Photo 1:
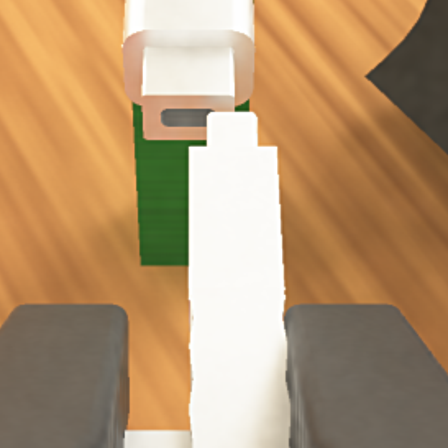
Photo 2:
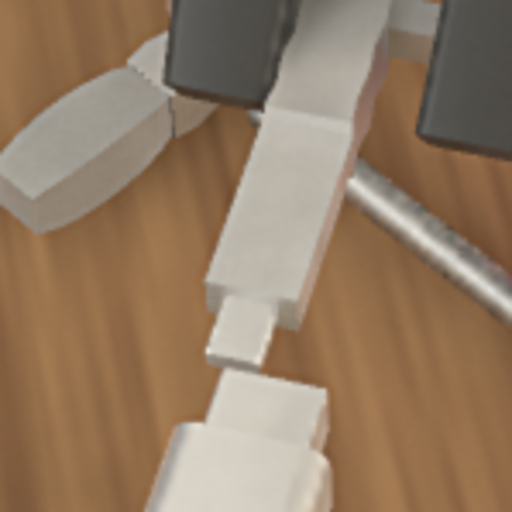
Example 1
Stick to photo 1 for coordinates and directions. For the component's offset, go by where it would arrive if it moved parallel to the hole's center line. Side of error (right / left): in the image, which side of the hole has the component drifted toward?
Right

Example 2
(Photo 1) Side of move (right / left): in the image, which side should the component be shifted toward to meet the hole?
Left

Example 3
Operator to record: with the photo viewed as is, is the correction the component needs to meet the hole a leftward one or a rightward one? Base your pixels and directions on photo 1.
Leftward

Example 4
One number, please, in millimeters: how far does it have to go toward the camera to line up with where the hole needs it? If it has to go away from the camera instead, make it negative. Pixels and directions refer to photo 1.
-1.3 mm

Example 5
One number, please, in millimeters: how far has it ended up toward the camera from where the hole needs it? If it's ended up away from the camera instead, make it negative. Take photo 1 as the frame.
+1.3 mm
